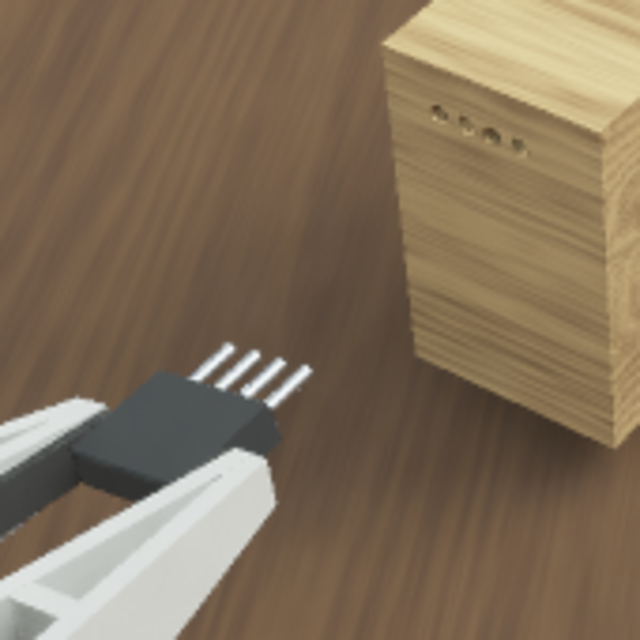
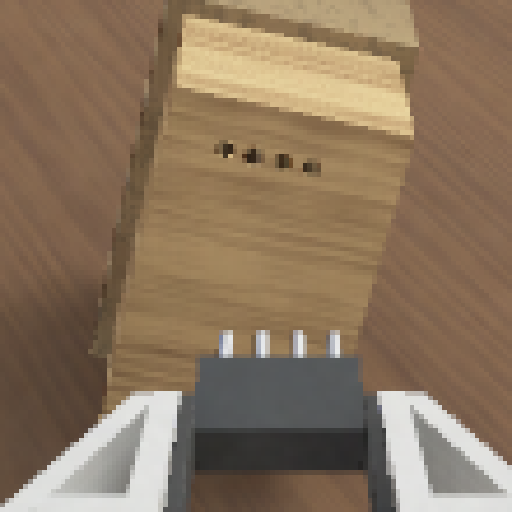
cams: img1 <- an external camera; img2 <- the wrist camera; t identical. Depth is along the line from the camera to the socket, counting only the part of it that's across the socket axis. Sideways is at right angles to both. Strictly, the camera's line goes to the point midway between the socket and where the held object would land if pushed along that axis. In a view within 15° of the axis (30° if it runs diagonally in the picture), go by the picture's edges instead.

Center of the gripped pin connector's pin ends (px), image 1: [268, 359]
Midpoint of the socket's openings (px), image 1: [478, 130]
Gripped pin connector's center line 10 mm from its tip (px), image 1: [200, 422]
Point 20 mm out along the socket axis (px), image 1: [362, 235]
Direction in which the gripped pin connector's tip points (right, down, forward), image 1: [0.58, -0.53, 0.61]
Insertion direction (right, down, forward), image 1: [0.58, -0.53, 0.63]
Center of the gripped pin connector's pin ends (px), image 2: [279, 337]
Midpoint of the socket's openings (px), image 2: [268, 159]
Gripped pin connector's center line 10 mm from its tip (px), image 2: [279, 392]
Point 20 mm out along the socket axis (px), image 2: [269, 234]
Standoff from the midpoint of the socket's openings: 37.1 mm
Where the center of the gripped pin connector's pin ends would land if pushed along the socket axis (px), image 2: [275, 183]
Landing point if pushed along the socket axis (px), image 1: [491, 154]

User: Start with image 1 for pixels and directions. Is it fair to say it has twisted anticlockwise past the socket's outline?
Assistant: Yes

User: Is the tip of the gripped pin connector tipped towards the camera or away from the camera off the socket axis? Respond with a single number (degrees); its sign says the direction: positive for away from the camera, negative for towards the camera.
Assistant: -1
